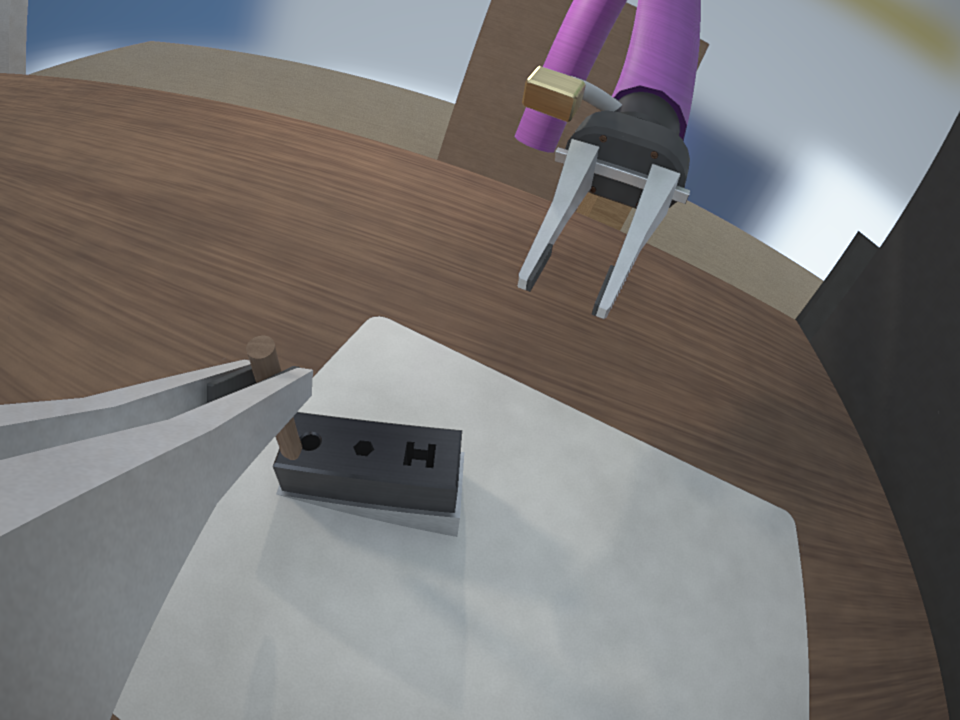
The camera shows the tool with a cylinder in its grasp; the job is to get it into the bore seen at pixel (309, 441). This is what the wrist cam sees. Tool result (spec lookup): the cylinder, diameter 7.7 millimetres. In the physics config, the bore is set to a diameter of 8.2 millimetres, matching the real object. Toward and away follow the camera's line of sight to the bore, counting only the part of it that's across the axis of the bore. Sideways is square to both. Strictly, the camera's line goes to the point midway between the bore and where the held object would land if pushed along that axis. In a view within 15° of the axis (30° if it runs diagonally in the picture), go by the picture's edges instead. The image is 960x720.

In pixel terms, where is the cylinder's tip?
(293, 454)

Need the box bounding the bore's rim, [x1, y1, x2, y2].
[299, 433, 320, 449]

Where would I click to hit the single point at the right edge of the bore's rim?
(319, 438)

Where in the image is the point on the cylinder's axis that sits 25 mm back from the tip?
(280, 417)

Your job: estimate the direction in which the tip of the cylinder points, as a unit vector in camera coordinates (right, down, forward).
[-0.17, 0.63, 0.76]

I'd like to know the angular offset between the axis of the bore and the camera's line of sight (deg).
40

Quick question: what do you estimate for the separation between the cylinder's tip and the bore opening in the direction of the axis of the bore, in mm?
7.3

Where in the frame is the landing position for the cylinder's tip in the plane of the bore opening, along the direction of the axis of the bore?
(296, 466)

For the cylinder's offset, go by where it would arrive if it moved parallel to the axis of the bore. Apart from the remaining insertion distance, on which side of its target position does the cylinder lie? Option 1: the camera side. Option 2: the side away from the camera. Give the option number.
1

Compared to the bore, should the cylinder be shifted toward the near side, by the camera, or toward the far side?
Toward the far side, 10.0 mm.

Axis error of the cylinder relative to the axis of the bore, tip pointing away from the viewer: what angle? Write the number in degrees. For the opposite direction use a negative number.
10

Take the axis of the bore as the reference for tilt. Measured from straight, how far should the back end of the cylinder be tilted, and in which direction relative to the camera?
10°, away from the camera

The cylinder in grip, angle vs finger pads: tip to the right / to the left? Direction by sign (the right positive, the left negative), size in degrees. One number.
-5
